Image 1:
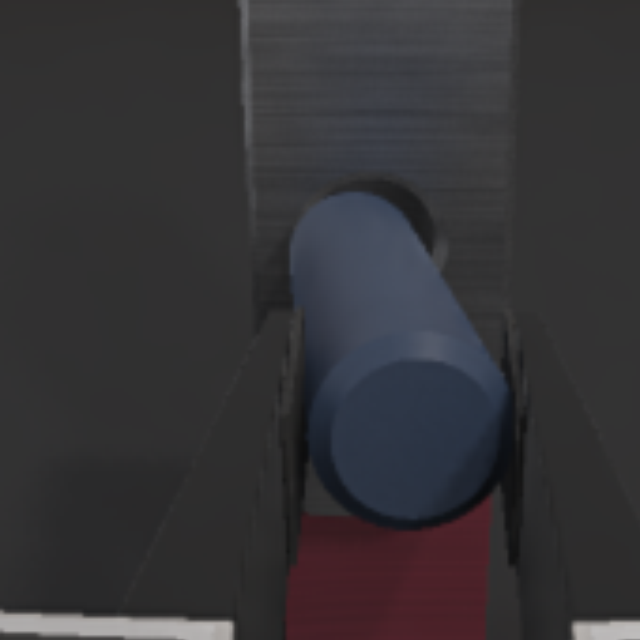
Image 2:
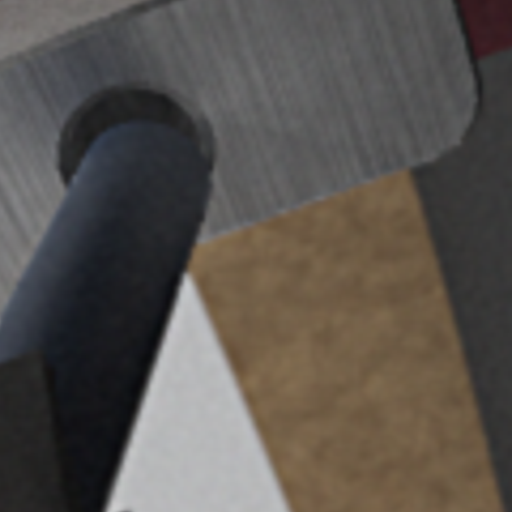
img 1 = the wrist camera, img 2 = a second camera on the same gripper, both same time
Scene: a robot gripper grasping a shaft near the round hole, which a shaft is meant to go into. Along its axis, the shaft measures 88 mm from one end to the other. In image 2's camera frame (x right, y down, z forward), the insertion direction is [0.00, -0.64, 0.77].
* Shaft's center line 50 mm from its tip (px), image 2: (68, 366)
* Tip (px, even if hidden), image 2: (149, 175)
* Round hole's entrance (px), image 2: (136, 154)
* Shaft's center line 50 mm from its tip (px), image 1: (380, 335)
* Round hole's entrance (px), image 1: (371, 242)
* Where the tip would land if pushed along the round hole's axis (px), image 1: (353, 246)
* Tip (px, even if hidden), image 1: (352, 253)
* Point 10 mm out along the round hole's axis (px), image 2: (142, 185)
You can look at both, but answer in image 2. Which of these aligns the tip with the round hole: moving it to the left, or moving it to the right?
Left
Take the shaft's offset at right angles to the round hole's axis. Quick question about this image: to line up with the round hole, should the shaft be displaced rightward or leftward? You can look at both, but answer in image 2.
It should be displaced leftward.
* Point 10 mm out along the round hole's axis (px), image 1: (370, 271)
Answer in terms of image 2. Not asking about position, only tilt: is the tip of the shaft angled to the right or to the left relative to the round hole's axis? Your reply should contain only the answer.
Right
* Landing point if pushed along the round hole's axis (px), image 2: (148, 168)
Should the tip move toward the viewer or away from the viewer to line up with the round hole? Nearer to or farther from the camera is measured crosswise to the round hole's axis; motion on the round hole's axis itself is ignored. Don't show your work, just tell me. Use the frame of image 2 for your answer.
Toward
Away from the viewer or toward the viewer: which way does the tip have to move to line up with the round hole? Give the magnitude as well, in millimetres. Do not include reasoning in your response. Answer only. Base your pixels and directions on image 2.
Toward, 3 mm
